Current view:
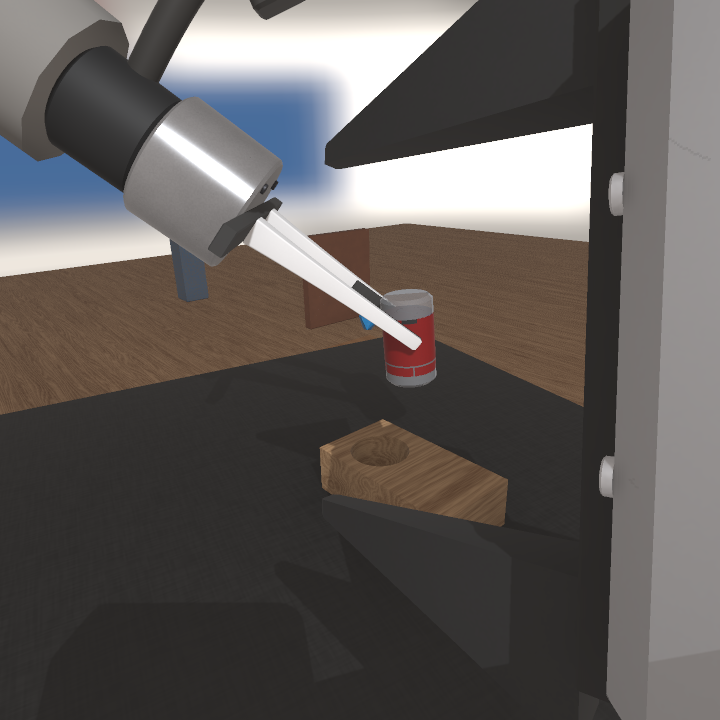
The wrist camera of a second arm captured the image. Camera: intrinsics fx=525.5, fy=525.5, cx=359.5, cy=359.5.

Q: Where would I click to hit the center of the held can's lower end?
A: (411, 378)
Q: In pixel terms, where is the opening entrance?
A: (379, 450)
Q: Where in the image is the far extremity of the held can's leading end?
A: (410, 370)
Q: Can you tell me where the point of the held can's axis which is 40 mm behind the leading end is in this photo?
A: (406, 306)
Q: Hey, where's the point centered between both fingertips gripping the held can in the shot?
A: (414, 334)
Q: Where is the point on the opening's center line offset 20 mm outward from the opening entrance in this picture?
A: (379, 412)
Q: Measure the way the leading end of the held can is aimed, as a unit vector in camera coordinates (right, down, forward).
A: [0.09, 0.93, 0.36]
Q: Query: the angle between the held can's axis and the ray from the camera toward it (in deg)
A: 66.3°
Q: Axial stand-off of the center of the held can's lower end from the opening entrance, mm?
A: 20.3 mm
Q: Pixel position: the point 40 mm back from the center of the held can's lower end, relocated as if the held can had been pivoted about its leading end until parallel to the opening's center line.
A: (412, 306)
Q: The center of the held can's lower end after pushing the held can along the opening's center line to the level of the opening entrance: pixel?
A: (411, 412)
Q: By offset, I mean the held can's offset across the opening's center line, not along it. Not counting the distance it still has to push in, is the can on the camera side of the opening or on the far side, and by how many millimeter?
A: On the far side, 40.0 mm.
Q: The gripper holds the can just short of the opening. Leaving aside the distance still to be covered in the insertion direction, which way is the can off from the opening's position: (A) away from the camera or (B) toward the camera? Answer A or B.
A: A
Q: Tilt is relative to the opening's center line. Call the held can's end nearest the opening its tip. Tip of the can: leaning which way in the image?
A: Right
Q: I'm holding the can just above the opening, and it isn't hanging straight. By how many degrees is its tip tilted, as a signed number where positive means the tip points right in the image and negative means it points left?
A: 4.0°
